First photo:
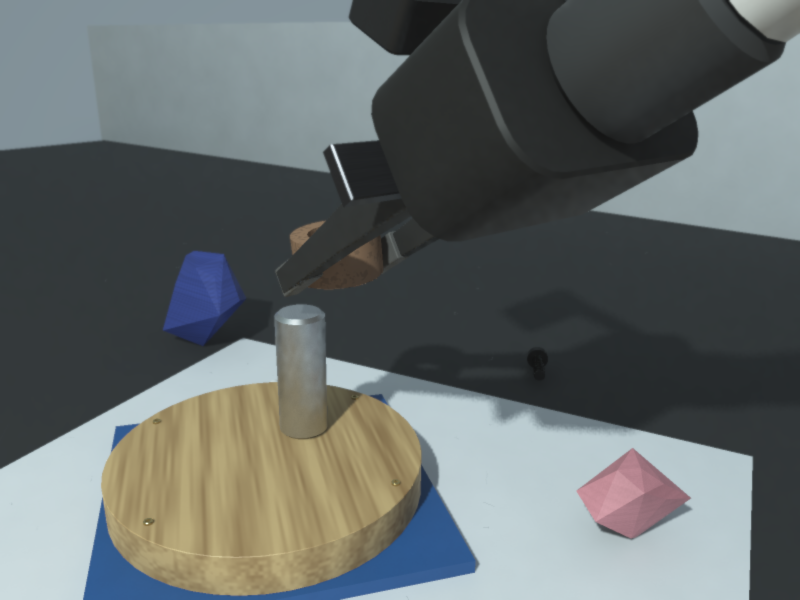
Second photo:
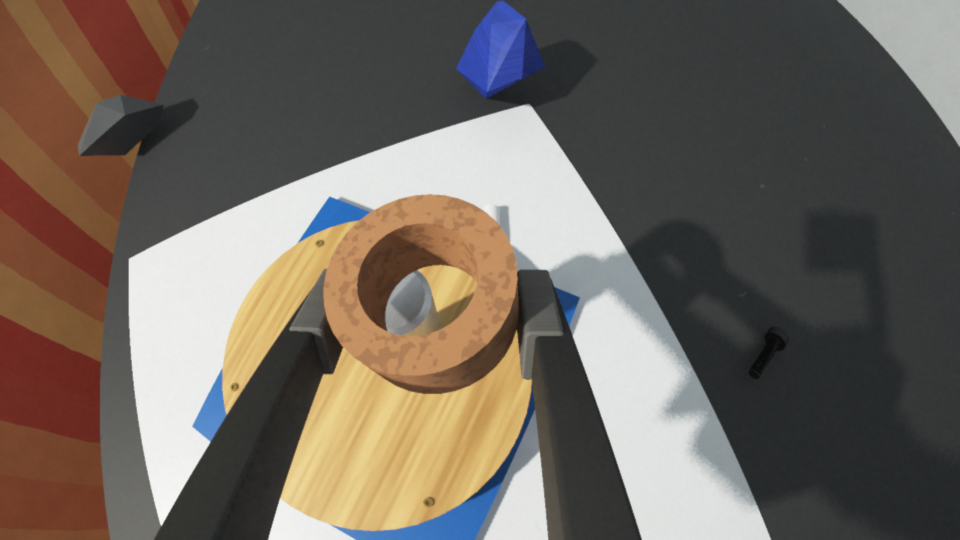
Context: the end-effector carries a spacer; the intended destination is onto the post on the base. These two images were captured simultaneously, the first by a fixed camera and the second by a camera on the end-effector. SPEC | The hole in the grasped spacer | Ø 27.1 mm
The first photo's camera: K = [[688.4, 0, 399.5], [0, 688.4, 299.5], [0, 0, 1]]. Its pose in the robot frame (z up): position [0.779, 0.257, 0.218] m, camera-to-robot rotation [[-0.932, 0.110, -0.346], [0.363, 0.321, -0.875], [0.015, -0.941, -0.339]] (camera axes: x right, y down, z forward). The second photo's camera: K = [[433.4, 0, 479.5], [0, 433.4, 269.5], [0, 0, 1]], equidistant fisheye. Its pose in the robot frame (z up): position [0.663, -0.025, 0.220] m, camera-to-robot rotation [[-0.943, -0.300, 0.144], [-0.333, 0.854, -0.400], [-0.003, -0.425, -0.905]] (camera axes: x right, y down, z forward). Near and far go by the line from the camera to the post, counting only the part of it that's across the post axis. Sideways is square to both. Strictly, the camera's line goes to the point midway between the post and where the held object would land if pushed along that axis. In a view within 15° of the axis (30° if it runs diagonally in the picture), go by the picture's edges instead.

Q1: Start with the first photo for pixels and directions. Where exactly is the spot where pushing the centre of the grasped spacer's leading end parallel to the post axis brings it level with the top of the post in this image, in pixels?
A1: [340, 311]

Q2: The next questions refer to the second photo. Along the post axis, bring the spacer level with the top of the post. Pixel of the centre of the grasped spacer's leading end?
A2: [441, 334]

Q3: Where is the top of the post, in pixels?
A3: [391, 296]

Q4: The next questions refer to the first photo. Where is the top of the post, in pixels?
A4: [299, 311]

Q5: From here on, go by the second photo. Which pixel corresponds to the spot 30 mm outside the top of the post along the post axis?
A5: [369, 253]

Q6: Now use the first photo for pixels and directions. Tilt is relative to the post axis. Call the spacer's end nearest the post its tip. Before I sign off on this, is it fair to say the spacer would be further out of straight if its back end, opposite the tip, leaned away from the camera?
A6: No

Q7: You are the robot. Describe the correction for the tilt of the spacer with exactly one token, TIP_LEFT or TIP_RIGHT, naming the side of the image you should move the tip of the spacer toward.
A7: TIP_LEFT

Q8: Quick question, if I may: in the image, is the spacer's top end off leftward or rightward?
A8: It is off 5° leftward.

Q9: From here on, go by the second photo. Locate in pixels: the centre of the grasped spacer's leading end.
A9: [434, 311]

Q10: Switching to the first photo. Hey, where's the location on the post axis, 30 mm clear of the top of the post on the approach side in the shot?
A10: [297, 254]

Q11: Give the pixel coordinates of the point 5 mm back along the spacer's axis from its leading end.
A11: [338, 263]

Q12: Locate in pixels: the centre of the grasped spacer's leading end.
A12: [339, 273]

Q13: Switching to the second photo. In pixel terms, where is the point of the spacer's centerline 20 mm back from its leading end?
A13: [417, 279]

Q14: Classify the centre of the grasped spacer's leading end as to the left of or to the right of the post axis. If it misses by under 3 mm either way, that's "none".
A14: right

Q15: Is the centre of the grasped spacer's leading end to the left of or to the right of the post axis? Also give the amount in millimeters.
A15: right, 9.8 mm
